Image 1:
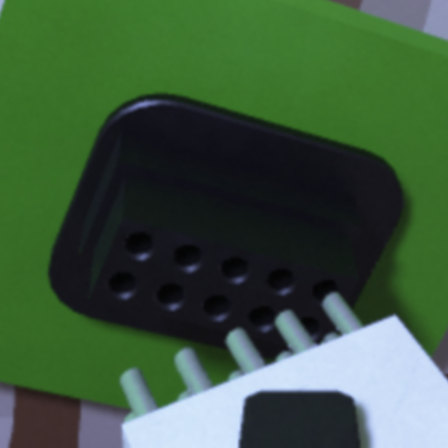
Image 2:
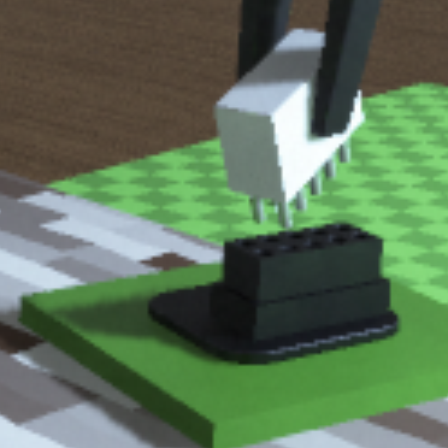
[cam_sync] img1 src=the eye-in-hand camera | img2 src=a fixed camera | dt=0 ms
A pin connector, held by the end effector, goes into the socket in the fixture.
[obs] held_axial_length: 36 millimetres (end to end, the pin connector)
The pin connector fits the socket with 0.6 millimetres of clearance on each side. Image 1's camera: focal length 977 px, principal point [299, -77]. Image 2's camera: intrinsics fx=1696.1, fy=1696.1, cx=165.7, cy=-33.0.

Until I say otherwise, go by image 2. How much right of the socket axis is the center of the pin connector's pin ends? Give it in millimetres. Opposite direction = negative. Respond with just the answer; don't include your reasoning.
-1
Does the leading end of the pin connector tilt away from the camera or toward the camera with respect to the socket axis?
away
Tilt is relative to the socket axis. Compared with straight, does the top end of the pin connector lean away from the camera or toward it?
toward
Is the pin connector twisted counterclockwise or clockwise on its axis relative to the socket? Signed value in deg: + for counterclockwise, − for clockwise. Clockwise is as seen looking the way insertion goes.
23
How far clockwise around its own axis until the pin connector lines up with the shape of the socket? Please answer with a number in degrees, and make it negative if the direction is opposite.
23
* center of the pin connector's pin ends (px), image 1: [236, 358]
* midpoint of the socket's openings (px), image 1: [225, 289]
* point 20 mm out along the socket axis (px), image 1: [232, 388]
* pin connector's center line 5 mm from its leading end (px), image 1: [250, 383]
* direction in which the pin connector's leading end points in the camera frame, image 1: [-0.46, -0.34, 0.82]
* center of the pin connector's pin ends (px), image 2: [303, 189]
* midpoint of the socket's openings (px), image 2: [304, 239]
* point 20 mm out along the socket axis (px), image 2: [308, 165]
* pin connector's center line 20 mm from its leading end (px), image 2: [292, 123]
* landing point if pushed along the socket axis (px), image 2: [300, 239]
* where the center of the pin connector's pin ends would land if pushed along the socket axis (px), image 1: [231, 292]
